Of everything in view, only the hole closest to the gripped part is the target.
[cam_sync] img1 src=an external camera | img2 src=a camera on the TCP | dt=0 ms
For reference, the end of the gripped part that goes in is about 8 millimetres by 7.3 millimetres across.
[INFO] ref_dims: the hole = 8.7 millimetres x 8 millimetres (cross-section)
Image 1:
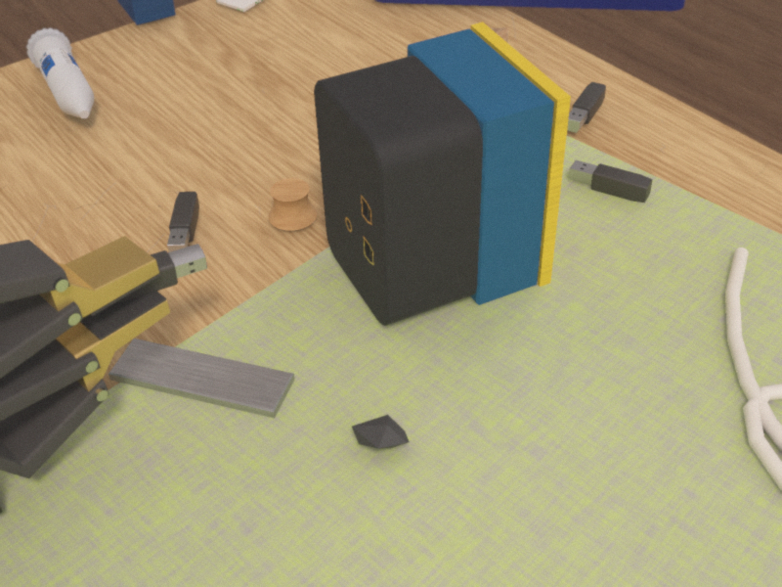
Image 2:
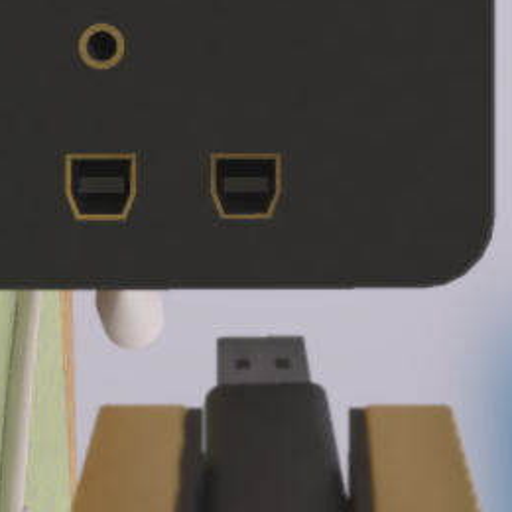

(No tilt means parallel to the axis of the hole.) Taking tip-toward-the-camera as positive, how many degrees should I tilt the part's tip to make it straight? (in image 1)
3 degrees

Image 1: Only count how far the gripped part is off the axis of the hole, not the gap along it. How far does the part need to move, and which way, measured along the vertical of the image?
1.8 mm toward the bottom

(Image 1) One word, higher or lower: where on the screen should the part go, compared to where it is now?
lower
